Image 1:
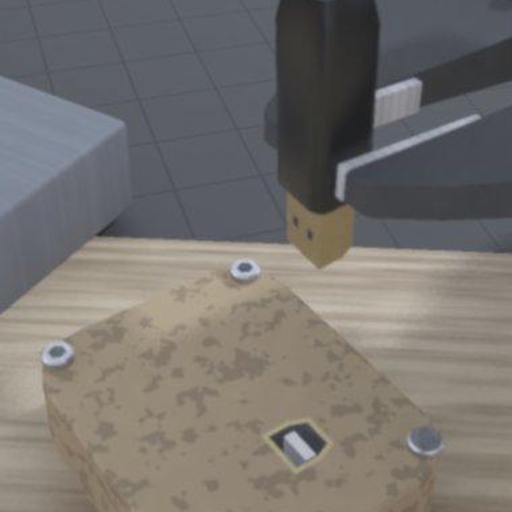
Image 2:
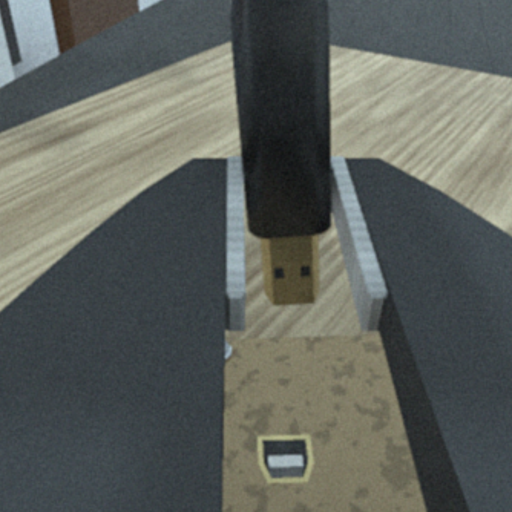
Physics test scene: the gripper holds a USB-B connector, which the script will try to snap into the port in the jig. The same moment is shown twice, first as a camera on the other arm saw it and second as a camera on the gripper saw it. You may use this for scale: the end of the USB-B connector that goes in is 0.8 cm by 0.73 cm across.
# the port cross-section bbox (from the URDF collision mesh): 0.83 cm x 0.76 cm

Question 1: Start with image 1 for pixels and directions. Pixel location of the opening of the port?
(299, 442)
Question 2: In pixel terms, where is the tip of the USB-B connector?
(322, 245)
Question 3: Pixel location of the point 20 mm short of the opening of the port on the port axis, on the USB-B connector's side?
(303, 361)
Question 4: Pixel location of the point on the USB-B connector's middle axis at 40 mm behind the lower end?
(327, 18)
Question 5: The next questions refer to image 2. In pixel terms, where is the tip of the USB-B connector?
(291, 289)
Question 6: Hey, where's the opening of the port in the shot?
(285, 458)
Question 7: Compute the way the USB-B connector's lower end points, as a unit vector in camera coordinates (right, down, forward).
[0.08, 0.90, 0.43]
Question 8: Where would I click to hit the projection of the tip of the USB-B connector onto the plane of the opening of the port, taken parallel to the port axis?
(287, 472)
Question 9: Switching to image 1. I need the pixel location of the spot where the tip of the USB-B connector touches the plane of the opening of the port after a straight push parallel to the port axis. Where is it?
(312, 435)
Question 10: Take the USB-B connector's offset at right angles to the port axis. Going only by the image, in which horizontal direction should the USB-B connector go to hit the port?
Leftward
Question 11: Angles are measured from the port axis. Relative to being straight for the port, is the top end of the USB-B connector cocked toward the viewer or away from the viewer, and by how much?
Toward the viewer, 5°
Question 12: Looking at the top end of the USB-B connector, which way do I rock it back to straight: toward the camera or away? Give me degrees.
Away from the camera, 5°
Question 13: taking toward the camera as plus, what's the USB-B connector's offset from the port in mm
-2 mm
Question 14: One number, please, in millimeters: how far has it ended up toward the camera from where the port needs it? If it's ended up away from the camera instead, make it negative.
-2 mm
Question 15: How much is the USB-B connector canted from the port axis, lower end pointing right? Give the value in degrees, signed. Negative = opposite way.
1
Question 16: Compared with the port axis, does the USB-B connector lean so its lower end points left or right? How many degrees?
right, 1°
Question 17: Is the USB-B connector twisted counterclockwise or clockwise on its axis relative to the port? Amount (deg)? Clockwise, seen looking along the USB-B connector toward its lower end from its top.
0°
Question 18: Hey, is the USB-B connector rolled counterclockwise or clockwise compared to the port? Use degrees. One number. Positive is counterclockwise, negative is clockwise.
0
